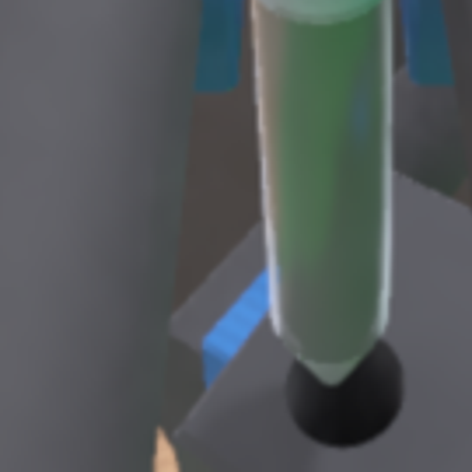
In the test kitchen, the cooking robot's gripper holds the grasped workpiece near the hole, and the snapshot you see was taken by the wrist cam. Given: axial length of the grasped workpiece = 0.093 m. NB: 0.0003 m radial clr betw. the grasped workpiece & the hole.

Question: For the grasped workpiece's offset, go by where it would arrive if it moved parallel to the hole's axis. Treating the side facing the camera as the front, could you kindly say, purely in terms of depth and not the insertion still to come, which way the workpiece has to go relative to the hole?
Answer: Toward the front

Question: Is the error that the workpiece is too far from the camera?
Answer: Yes

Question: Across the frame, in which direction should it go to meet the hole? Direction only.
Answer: right

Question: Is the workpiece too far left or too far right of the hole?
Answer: left

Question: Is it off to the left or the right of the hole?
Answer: left

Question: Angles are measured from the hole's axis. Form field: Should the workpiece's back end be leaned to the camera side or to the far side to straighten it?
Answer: The back end should be leaned 3.9° to the far side.

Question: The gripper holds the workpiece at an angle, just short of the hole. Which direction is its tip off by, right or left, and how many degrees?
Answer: Left, 3.8 degrees

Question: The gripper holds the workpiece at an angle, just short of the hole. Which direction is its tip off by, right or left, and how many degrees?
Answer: Left, 3.8 degrees

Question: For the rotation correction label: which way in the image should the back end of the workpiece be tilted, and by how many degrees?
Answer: Left, 3.8°
